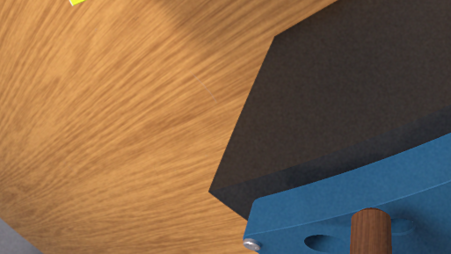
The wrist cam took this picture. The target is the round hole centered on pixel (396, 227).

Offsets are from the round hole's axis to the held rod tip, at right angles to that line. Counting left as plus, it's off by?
7 mm

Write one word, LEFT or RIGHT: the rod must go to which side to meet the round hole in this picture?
RIGHT

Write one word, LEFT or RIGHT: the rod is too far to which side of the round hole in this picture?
LEFT

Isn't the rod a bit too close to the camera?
Yes

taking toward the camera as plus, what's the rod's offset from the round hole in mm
+21 mm

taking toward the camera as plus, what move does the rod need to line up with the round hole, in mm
-21 mm
